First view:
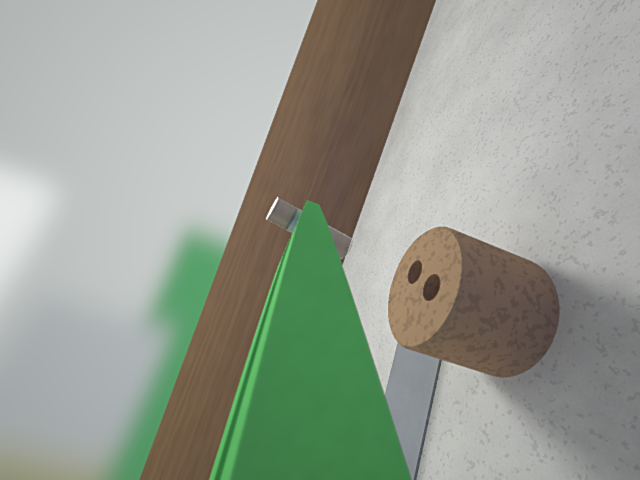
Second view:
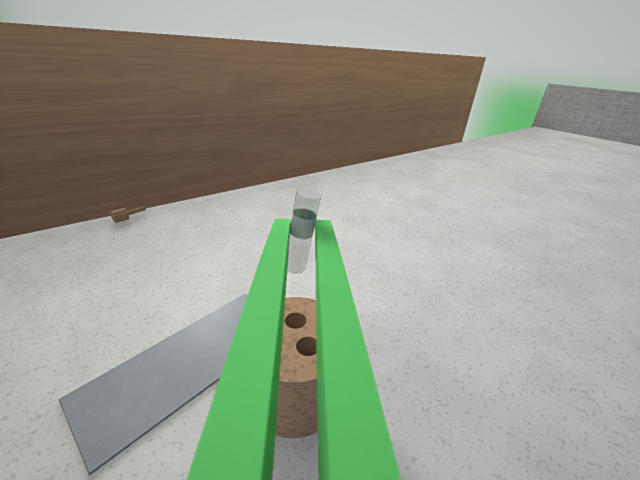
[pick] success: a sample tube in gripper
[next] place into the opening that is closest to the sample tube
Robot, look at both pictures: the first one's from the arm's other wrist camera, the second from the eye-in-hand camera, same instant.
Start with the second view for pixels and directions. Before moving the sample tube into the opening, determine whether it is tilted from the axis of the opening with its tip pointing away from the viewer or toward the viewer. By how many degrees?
Toward, 1°
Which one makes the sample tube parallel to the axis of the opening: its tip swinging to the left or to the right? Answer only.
Right
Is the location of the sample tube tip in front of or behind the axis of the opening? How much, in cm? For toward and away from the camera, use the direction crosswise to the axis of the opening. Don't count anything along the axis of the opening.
0.0 cm
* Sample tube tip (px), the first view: (346, 248)
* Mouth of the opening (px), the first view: (414, 271)
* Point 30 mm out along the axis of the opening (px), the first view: (357, 250)
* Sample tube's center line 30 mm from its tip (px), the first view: (288, 217)
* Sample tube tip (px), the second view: (294, 267)
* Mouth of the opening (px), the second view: (295, 320)
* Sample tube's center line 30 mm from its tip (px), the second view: (305, 210)
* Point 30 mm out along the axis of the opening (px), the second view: (296, 275)
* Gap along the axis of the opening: 3.5 cm
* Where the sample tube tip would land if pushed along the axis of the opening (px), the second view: (293, 320)
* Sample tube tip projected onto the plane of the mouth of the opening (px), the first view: (413, 273)
